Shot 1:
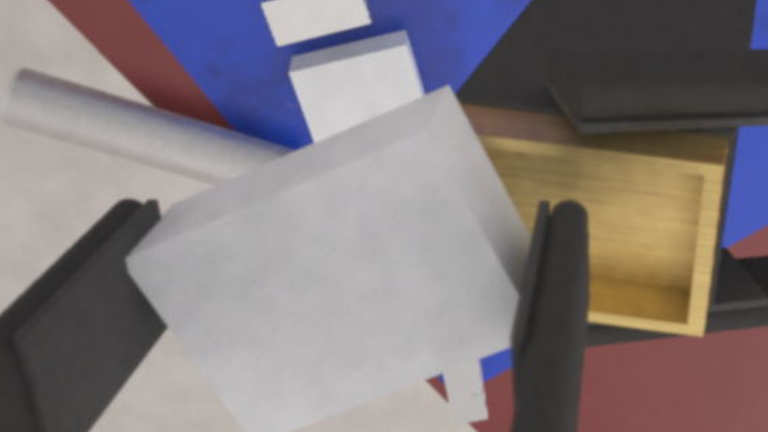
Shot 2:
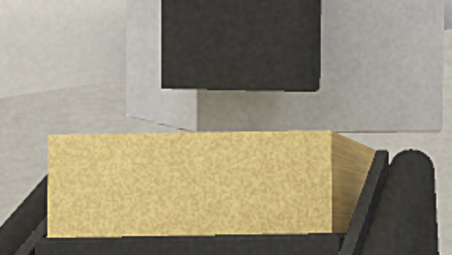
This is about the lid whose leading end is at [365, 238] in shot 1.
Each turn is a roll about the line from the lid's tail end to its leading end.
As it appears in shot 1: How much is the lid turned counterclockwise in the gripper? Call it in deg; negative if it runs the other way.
24

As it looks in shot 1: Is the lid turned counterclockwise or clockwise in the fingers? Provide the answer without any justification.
counterclockwise

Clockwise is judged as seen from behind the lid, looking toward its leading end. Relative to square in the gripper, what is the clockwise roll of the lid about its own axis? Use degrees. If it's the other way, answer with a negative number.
-24

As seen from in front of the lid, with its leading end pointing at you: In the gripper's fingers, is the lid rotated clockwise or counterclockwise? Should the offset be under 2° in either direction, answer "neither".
clockwise
